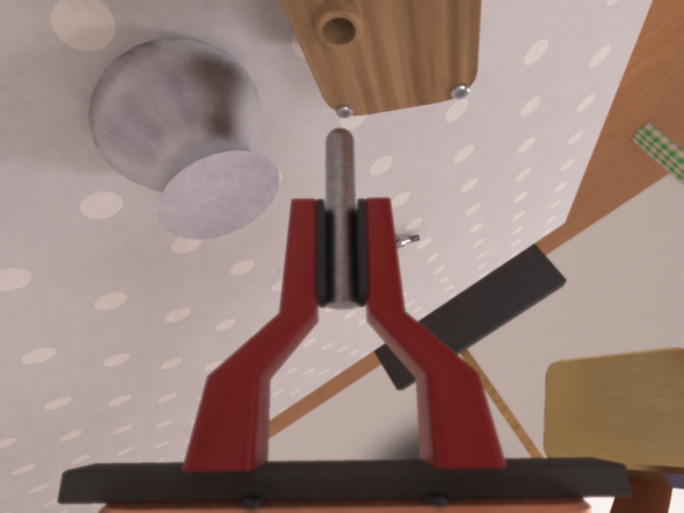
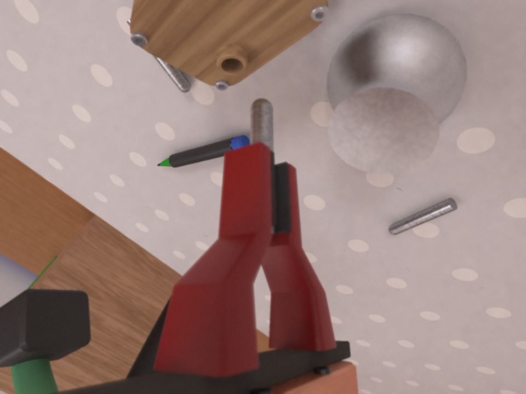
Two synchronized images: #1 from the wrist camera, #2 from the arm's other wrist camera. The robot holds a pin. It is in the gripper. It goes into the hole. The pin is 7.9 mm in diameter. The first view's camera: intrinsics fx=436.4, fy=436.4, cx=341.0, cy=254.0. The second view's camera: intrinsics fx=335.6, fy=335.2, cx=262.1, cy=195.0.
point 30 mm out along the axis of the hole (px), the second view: [230, 133]
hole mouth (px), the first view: [339, 31]
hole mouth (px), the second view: [232, 66]
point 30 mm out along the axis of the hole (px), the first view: [340, 130]
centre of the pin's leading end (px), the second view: [261, 100]
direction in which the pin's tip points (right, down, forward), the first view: [-0.01, -0.94, 0.34]
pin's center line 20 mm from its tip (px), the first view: [340, 196]
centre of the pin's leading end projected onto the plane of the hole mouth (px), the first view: [339, 69]
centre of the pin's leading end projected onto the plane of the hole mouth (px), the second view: [261, 53]

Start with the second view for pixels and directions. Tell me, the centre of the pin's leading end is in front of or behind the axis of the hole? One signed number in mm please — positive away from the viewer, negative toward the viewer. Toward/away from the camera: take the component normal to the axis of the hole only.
-7.5
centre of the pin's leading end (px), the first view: [339, 130]
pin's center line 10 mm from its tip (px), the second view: [261, 125]
